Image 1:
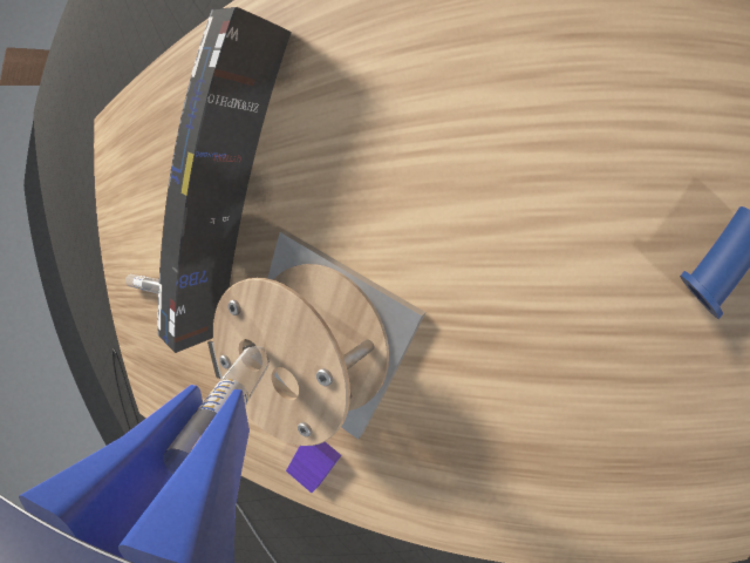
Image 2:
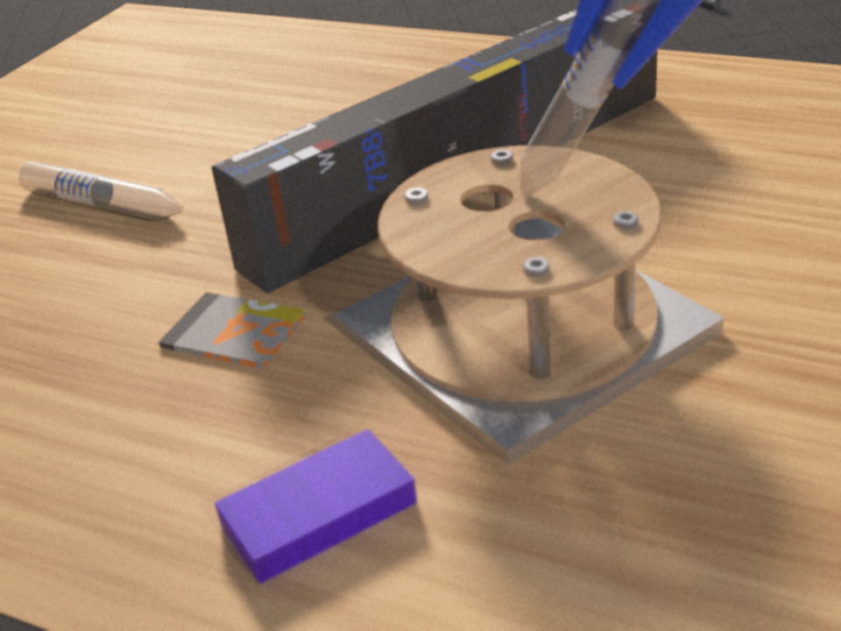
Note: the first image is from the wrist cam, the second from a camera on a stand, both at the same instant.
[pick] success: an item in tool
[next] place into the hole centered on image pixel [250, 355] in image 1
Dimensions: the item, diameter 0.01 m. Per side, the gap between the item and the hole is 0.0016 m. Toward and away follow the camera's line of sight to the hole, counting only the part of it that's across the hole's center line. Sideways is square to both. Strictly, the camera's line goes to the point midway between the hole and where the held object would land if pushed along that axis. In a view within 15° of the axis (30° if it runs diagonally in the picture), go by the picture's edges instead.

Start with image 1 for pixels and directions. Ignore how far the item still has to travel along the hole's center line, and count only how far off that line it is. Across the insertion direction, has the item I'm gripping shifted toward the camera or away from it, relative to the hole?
It has shifted toward the camera.
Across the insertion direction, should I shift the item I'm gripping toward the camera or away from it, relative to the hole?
I should shift it away from the camera.
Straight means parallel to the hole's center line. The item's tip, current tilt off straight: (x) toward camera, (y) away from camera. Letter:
y
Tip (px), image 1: [262, 349]
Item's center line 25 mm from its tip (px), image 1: [240, 382]
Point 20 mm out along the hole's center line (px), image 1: [210, 374]
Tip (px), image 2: [524, 192]
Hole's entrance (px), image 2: [486, 197]
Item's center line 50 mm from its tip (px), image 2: [619, 30]
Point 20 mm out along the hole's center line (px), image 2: [481, 123]
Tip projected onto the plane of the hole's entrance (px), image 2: [525, 194]
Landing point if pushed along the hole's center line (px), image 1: [263, 349]
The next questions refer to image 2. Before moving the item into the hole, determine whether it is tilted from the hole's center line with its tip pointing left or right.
Left
